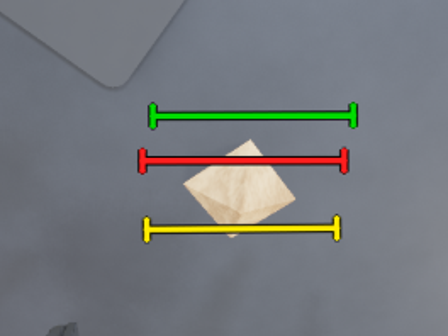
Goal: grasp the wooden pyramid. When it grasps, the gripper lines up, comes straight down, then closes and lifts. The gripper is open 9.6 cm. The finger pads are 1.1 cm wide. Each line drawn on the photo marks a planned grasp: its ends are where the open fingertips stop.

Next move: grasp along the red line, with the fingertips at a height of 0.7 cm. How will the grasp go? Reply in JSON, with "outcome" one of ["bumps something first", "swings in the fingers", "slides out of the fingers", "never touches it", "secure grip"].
{"outcome": "slides out of the fingers"}
